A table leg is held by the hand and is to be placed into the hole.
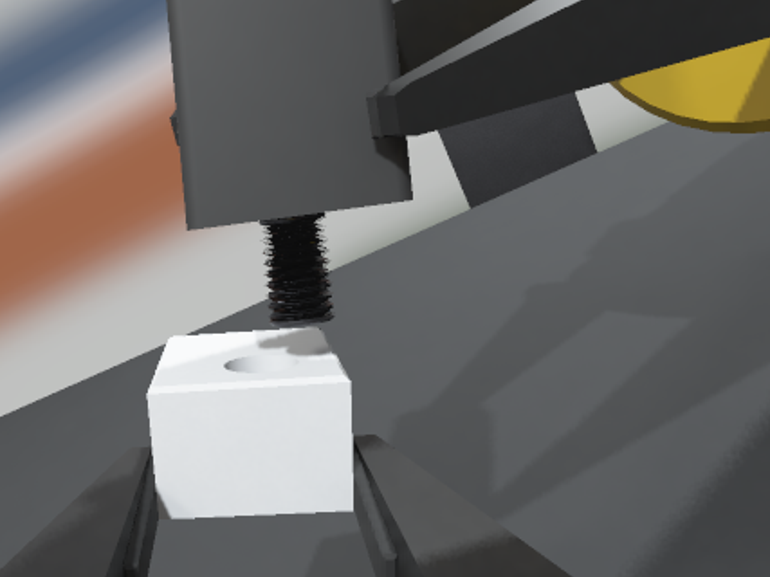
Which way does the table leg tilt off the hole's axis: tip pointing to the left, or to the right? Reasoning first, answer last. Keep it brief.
Tip at [302, 321]
30 mm back along its center line: [276, 54]
If it were straight, that would be at [291, 50]
The difference has a component of 15.1 px to the left
At about 9.23 px/mm, that's 15.1 / 9.23 = 1.6 mm
Its back end leans asin(1.6 / 30) = 3° that way, so its tip points to the right
Answer: right
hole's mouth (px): [260, 363]
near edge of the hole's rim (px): [260, 372]
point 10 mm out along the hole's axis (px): [256, 280]
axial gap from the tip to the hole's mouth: 4.7 mm
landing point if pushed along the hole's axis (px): [303, 359]
